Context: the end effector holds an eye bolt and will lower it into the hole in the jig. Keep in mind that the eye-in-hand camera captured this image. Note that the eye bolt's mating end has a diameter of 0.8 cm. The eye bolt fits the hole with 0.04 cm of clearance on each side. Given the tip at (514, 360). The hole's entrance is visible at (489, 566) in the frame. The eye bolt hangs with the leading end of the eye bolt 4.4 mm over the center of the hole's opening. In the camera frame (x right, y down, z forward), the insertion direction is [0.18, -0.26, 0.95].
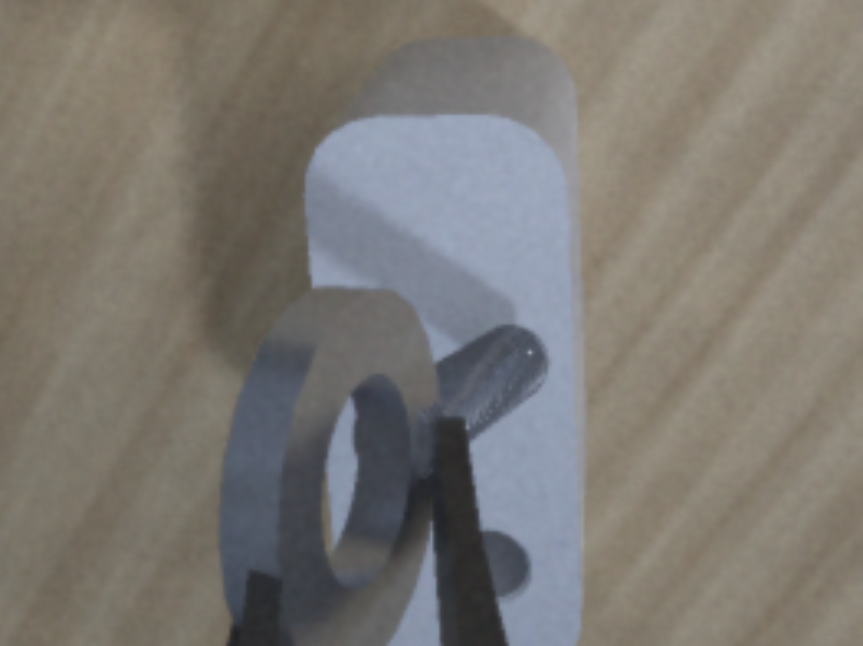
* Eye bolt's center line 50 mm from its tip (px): (289, 510)
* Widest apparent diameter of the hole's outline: 77 px
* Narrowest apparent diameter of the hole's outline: 66 px
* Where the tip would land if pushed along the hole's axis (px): (517, 342)
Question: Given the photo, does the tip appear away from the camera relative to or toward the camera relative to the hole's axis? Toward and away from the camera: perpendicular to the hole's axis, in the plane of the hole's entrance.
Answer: Toward
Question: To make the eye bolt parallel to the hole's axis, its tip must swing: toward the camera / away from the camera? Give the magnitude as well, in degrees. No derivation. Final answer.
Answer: Toward, 10 degrees
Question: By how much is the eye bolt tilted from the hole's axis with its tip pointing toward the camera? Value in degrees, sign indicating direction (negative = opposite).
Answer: -10
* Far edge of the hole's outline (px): (484, 599)
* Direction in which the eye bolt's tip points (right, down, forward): [0.43, -0.05, 0.90]
